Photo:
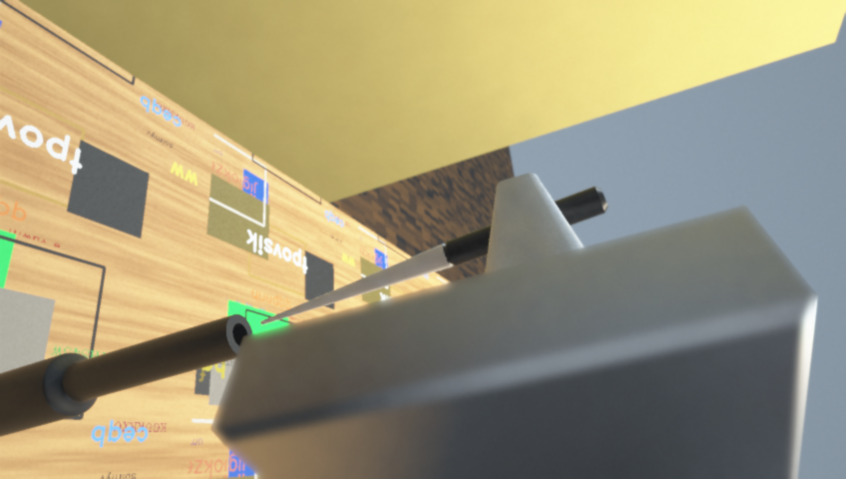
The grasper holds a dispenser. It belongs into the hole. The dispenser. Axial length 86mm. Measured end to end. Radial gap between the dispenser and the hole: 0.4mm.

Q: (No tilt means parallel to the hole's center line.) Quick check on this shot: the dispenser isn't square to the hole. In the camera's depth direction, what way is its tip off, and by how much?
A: Away from the camera, 3°

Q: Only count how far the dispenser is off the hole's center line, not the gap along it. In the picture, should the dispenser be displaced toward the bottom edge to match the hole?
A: Yes

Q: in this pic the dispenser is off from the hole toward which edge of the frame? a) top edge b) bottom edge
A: a

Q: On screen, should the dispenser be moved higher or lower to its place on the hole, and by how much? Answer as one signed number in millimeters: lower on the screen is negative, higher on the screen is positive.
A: -1 mm

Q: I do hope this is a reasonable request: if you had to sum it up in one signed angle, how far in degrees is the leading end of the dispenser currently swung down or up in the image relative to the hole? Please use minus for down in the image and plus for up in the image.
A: -3°

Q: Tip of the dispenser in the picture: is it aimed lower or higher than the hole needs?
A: lower
